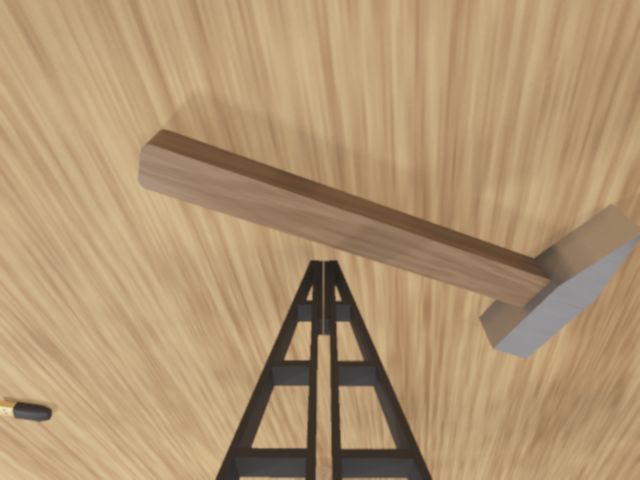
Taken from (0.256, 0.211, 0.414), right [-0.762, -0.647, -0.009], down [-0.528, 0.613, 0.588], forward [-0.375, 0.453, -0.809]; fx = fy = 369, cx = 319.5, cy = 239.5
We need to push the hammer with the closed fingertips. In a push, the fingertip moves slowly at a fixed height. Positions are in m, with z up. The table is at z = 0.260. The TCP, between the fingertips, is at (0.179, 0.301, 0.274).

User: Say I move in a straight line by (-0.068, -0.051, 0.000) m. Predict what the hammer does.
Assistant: It slides, and turns clockwise by about 25° (seen from above).
